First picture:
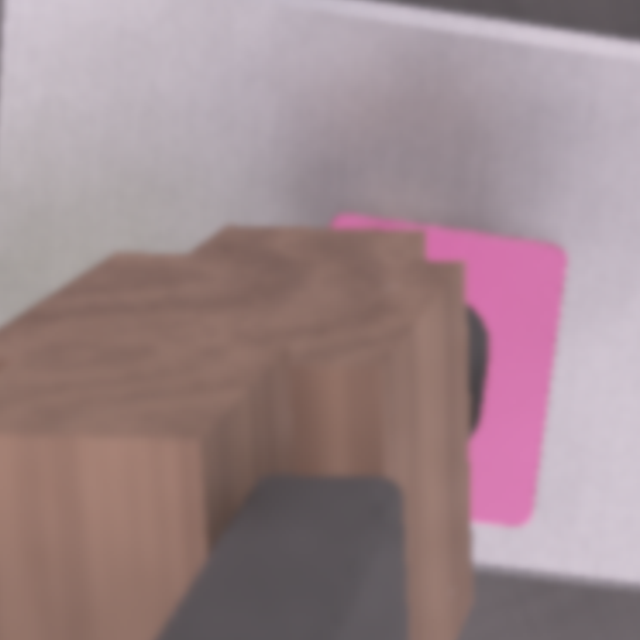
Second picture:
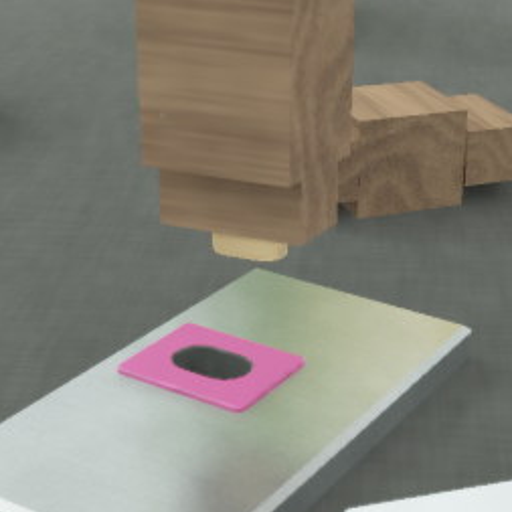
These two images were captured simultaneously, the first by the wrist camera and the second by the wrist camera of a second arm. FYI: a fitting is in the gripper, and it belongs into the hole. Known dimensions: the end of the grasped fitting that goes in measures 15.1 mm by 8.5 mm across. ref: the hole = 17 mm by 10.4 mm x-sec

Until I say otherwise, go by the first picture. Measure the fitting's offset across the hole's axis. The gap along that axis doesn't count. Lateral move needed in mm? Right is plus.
5.3 mm
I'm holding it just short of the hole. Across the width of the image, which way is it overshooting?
To the left.
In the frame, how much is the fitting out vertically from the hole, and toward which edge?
6.4 mm, toward the top edge
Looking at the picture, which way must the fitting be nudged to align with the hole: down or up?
Down
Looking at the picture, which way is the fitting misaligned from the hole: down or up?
Up
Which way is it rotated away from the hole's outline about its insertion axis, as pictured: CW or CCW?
CCW
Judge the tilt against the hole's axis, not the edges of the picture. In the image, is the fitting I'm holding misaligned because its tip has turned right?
Yes
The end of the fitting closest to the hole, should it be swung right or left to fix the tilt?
It should be swung left.
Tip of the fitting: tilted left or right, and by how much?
Right by 5°
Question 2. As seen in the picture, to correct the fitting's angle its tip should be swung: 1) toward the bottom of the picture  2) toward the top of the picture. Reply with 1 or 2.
1
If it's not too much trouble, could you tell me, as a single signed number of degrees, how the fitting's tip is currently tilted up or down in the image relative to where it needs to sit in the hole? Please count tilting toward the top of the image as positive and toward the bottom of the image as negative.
+2°
